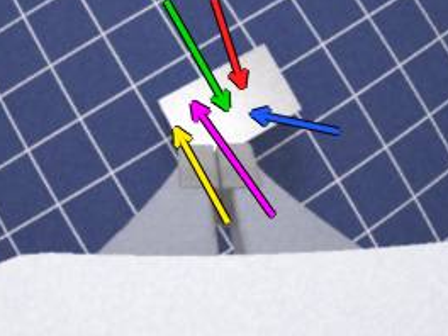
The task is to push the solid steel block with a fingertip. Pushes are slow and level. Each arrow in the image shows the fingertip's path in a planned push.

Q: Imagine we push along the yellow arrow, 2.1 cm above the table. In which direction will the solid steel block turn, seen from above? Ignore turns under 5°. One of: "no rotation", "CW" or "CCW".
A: CW
